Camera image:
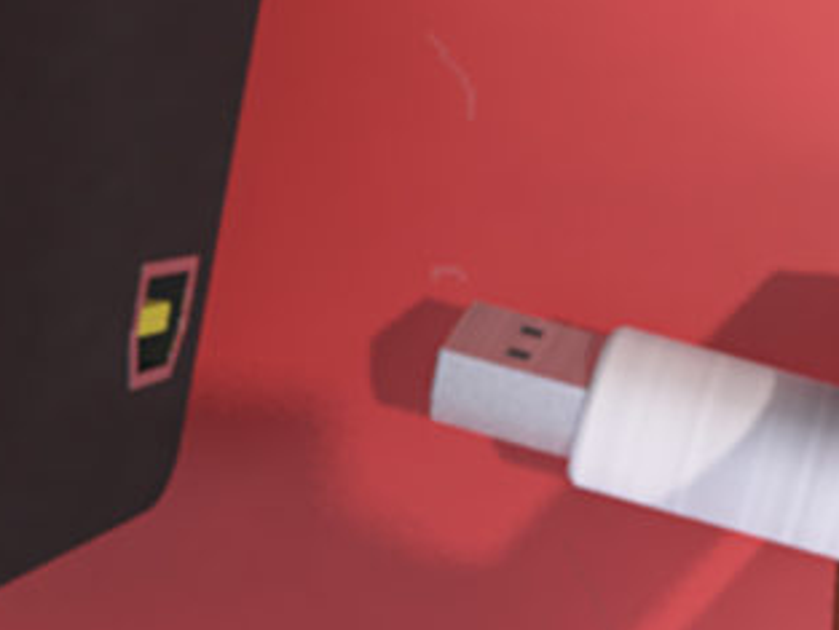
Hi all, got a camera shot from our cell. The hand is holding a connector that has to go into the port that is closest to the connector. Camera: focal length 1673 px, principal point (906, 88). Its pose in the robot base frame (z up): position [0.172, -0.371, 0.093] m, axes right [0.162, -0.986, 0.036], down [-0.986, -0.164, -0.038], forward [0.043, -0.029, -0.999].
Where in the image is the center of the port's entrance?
(160, 321)
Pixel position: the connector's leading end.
(448, 361)
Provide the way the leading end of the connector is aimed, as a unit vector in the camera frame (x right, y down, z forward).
[-0.96, -0.28, -0.02]
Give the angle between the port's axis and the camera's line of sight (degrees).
69
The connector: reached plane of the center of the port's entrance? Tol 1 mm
No
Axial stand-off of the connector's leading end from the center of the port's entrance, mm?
23.1 mm
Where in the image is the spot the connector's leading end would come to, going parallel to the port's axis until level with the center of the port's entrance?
(159, 315)
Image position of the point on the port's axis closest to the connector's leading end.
(448, 367)
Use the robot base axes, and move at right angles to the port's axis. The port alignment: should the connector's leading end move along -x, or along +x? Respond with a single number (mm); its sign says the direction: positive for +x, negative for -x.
-0.5
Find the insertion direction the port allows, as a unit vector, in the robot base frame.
[0.00, 1.00, 0.00]
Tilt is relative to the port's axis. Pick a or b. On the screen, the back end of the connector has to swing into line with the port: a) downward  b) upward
b
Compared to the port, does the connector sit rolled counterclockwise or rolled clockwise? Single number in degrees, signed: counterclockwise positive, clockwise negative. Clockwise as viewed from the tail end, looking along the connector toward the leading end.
24
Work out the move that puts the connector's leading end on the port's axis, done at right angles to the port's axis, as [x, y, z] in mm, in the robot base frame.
[-0.5, 0.0, -0.5]
